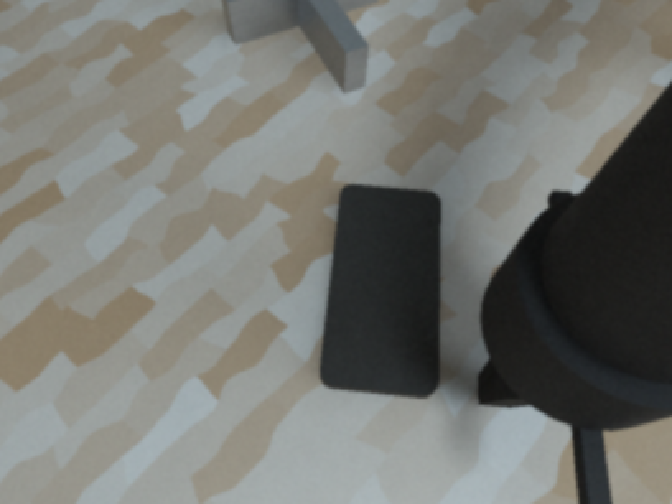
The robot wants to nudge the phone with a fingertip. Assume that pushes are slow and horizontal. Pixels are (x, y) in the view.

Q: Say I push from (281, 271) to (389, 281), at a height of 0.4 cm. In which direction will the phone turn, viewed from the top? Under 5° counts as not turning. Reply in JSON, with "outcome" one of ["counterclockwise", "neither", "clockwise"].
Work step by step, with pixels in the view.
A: In the view, it goes mostly right.
The center of mass is at (384, 282).
The push's line passes through the center of mass.
Pushing right, through the center of mass, slides it with almost no turn.
Answer: {"outcome": "neither"}
